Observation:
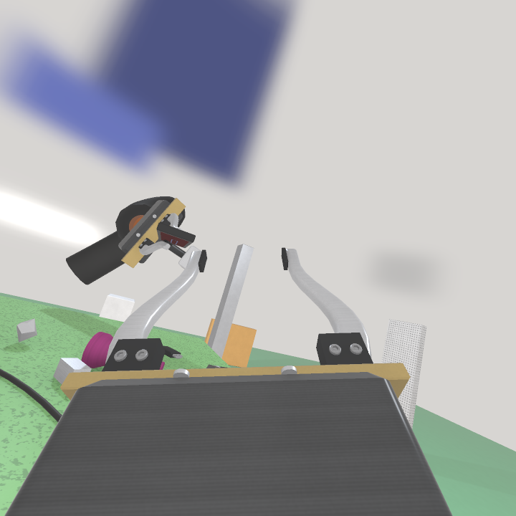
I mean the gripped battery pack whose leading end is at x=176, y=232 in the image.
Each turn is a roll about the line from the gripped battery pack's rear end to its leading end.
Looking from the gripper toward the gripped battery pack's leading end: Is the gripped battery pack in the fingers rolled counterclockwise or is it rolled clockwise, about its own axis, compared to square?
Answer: Clockwise
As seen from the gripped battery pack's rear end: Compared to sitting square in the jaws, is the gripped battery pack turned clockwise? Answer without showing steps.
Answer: Yes
